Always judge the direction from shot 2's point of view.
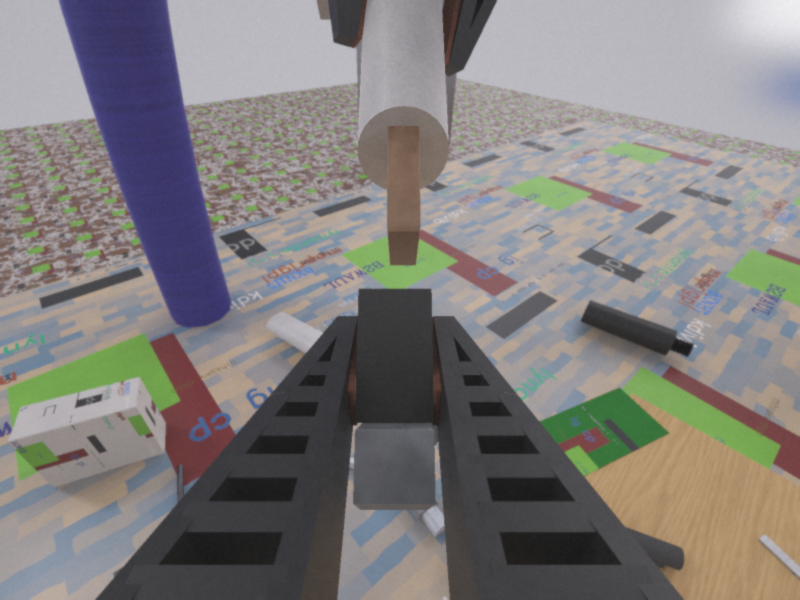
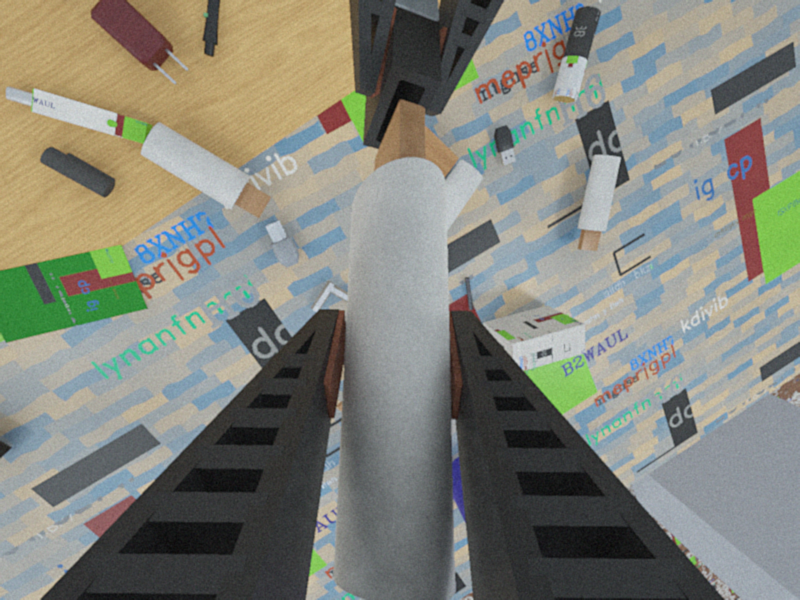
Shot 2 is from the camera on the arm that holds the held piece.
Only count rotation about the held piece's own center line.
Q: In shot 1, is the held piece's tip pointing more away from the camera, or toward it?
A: Toward
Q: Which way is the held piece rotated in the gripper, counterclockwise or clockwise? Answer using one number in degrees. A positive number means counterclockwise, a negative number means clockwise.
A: -19.7
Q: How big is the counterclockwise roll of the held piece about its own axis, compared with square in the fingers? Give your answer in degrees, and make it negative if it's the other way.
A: -19.7
